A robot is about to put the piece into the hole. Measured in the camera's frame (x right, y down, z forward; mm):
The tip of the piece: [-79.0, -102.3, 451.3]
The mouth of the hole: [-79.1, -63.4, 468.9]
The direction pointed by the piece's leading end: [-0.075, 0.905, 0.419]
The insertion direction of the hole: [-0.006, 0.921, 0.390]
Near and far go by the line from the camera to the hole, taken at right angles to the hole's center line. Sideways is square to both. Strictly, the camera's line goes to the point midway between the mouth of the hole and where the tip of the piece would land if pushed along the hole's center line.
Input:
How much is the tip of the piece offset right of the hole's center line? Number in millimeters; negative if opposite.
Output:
0

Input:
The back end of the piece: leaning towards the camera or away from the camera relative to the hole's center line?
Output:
towards

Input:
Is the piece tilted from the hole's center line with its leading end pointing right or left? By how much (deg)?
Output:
left, 4°

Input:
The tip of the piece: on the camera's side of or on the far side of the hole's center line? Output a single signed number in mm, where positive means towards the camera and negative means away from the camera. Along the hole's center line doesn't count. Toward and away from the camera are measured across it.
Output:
1
